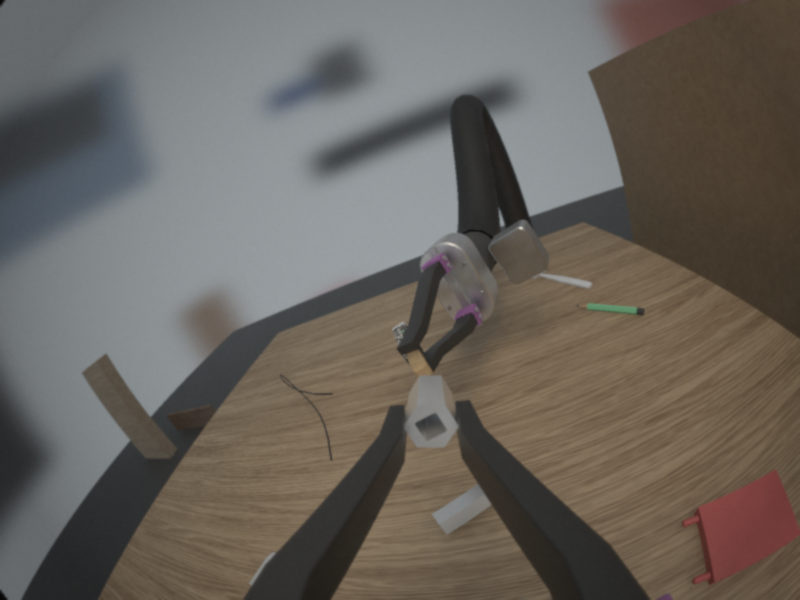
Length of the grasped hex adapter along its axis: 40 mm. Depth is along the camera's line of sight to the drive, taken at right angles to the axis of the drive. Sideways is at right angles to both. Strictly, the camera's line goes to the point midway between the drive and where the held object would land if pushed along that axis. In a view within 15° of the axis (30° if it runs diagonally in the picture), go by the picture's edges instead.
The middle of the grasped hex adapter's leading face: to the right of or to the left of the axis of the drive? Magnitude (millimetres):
left, 1.7 mm
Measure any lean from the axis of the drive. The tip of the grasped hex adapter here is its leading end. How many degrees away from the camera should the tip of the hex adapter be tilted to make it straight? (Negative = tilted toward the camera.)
-9°
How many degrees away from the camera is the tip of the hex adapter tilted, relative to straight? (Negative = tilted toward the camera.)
9°
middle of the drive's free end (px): [423, 373]
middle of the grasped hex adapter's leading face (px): [430, 392]
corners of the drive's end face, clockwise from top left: [414, 372], [425, 364], [432, 374], [421, 381]
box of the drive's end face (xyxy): [414, 364, 432, 381]
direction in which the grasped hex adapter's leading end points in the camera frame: [0.08, -0.05, 1.00]
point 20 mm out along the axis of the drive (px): [430, 386]
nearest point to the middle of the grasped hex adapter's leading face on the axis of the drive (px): [432, 390]
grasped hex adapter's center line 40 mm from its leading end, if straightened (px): [450, 432]
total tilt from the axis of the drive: 12°
